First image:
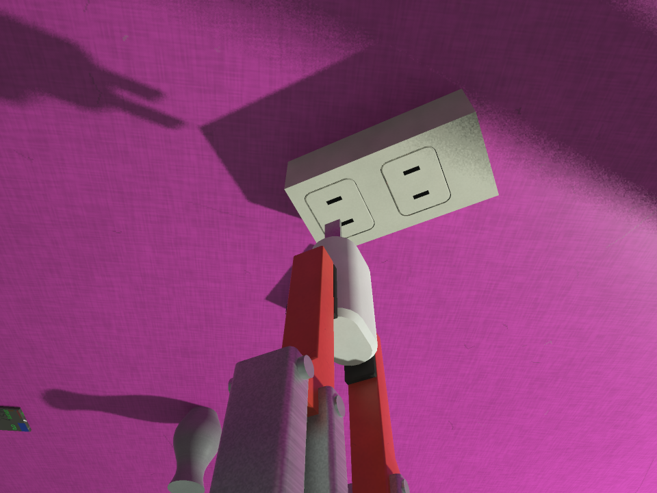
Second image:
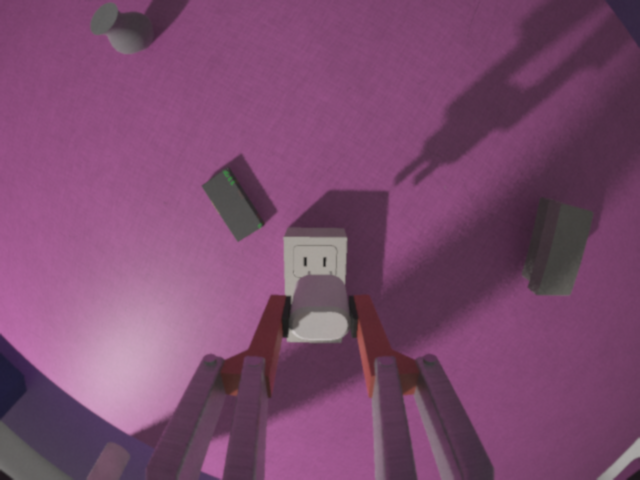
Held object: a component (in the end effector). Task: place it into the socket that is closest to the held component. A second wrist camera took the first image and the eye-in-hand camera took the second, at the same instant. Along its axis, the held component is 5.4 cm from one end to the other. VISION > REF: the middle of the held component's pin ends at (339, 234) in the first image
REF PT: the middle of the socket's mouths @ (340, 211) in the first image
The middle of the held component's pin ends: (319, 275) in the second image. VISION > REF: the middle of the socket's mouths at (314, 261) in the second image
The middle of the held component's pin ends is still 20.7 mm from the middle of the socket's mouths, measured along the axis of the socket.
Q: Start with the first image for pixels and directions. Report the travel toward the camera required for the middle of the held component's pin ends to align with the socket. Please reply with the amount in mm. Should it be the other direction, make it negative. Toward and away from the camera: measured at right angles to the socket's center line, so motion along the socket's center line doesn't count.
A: -3.4

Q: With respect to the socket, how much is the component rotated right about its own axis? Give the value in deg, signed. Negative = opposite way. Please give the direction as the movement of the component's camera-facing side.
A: -1

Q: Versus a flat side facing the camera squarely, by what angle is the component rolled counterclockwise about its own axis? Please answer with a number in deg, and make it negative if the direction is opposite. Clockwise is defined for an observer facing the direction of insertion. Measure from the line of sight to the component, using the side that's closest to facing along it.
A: +23

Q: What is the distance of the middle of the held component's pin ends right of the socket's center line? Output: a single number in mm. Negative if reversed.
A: -0.5

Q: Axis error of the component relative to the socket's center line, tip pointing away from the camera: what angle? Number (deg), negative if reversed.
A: 0

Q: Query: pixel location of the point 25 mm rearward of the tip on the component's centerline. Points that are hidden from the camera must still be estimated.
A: (341, 277)

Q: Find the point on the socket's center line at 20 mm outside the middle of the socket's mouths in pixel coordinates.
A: (341, 240)

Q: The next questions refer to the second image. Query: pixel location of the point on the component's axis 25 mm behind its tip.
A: (319, 295)

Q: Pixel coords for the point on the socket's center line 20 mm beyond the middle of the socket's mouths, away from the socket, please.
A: (314, 273)

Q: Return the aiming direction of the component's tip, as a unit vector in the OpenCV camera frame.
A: [0.00, -0.29, 0.96]

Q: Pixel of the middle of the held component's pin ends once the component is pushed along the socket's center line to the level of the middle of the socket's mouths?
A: (319, 263)

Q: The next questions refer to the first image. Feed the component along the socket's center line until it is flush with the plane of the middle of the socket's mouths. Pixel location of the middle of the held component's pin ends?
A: (339, 205)
